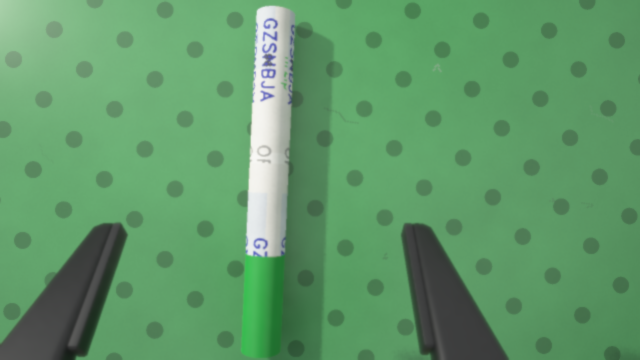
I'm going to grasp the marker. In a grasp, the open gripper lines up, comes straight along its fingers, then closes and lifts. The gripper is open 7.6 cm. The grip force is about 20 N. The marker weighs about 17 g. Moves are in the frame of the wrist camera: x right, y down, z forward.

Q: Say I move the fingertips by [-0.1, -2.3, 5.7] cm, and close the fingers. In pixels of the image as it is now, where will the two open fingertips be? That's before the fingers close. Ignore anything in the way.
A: [186, 156] and [373, 156]

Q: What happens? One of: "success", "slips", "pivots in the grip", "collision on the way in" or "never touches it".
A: success
